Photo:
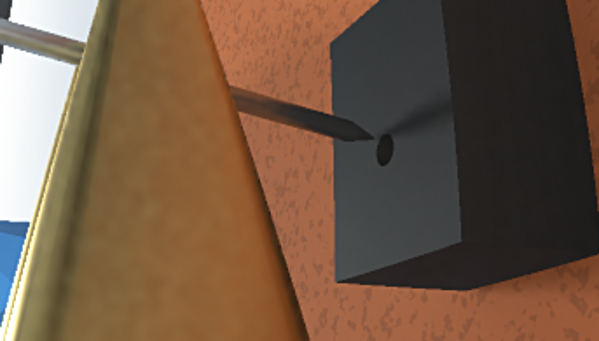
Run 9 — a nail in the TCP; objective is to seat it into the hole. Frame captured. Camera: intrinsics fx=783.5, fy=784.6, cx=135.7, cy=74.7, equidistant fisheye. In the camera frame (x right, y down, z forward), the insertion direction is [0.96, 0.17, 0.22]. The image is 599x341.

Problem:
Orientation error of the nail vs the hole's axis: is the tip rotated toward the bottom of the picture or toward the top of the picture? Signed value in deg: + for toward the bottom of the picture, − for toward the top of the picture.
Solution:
5

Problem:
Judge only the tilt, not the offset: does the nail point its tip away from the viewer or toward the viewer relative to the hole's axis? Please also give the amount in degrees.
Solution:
Away, 4°

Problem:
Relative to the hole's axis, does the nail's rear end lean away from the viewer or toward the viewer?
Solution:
Toward

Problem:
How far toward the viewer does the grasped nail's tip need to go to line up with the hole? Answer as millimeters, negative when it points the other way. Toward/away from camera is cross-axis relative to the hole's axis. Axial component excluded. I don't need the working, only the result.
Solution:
2

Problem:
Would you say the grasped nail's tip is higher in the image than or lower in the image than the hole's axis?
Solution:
Higher

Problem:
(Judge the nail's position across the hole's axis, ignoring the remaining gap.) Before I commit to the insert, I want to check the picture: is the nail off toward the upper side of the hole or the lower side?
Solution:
It's off toward the upper side in the picture.

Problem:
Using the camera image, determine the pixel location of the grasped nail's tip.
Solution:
(373, 138)

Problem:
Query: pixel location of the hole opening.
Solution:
(384, 150)

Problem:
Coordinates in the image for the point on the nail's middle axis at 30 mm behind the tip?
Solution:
(33, 40)

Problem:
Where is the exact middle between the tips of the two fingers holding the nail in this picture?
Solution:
(136, 26)

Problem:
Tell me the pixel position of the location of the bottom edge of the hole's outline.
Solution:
(382, 166)

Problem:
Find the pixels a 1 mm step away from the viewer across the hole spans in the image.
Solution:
6.2

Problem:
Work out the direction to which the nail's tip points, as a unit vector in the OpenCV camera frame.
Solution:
[0.92, 0.26, 0.29]

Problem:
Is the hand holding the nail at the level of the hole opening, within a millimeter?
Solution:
Yes

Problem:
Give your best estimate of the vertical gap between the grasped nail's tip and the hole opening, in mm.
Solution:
0 mm

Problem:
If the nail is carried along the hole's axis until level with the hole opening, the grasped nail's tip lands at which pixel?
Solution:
(375, 138)
